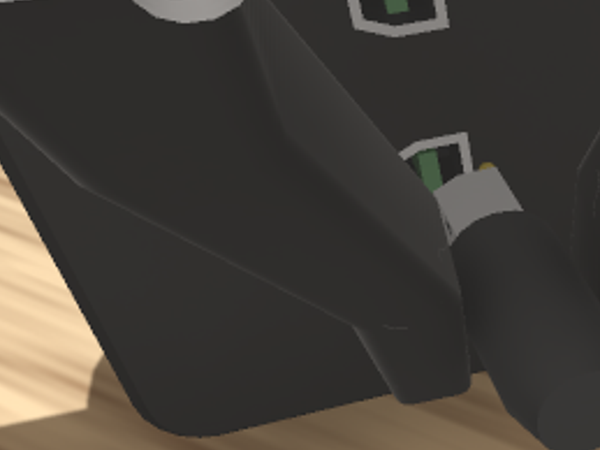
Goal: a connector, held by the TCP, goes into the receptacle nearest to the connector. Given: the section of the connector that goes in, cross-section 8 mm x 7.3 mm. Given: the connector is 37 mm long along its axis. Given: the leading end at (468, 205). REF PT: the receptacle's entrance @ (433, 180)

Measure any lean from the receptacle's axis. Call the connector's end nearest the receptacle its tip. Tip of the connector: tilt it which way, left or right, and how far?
4.4° to the right

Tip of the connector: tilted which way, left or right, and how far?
4.4° to the left

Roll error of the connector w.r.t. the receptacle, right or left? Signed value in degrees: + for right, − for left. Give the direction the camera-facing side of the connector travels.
0.9

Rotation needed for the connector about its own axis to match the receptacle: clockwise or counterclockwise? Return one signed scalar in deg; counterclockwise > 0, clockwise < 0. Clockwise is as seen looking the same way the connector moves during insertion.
0.9

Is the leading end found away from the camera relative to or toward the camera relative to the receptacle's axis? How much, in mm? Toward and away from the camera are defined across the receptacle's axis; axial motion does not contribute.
toward, 2.5 mm

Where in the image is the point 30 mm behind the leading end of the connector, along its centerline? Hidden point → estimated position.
(560, 368)

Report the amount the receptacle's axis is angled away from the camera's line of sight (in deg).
31.5°
